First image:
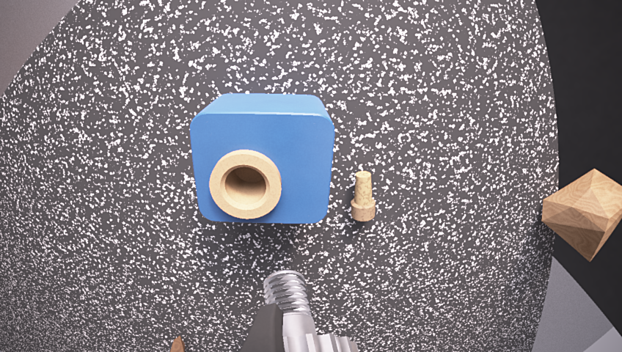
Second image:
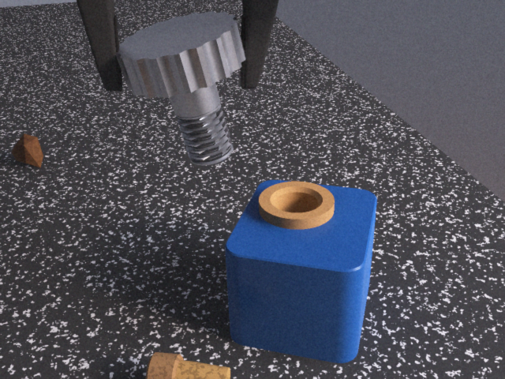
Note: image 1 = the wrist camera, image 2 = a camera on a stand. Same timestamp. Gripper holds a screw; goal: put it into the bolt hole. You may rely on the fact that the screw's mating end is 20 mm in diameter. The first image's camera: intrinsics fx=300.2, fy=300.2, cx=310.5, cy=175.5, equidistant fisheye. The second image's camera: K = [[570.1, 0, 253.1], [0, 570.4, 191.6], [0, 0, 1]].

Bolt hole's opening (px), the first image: (244, 188)
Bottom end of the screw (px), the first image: (284, 281)
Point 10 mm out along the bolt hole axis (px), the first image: (242, 198)
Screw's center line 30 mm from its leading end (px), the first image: (293, 339)
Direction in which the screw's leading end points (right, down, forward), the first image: [-0.18, -0.57, 0.80]
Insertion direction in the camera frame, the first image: [-0.07, -0.43, 0.90]
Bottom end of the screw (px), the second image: (211, 154)
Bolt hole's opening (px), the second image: (296, 199)
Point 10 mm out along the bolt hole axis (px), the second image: (296, 180)
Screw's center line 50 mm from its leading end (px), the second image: (178, 43)
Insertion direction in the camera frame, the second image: [0.03, 0.87, 0.49]
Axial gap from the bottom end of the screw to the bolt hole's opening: 29 mm
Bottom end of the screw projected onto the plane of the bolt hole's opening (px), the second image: (215, 212)
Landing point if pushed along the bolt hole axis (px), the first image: (284, 243)

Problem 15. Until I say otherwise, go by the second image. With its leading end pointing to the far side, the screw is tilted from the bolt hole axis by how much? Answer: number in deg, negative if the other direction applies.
+4

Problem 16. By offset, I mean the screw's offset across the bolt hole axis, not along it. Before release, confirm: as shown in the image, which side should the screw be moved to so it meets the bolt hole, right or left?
Right

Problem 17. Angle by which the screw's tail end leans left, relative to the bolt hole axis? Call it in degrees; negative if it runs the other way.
+11

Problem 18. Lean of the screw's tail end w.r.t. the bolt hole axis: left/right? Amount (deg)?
Left, 11°

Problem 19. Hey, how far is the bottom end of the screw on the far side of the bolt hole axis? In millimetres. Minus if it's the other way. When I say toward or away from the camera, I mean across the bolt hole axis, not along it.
-10

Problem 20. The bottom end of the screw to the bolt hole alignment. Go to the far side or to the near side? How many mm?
Far side, 10 mm

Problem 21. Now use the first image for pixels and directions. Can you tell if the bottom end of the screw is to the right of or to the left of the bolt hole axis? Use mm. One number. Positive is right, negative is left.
+24
